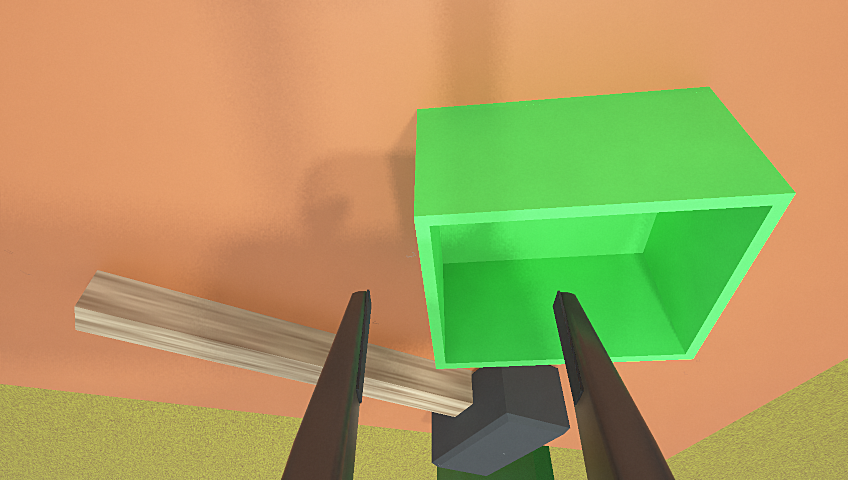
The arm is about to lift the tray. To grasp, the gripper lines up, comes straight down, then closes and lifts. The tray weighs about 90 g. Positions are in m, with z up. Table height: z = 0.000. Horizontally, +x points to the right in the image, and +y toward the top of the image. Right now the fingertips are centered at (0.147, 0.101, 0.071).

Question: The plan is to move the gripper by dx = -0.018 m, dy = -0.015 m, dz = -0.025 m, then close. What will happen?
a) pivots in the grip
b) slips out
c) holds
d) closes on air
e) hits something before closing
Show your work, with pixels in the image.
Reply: Open fingertips: (326, 263) and (478, 264)
Their height above the table: 0.046 m
Way in: clear.
The fingers overlap it by 0.009 m from their tips.
Width at the pads: 0.004 m
Once gripped, the pads press on it head-on.
Weight: about 90 g
Center of mass: (558, 229), 0.049 m horizontally from the middle of where it's gripped
The pads can hold that.
Answer: c

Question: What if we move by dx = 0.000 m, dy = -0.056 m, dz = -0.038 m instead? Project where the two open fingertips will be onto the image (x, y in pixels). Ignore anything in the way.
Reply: (389, 305) and (511, 306)

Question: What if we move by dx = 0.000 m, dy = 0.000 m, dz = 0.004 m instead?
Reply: (369, 308) and (556, 309)

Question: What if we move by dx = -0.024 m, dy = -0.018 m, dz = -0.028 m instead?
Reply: (313, 262) and (461, 263)
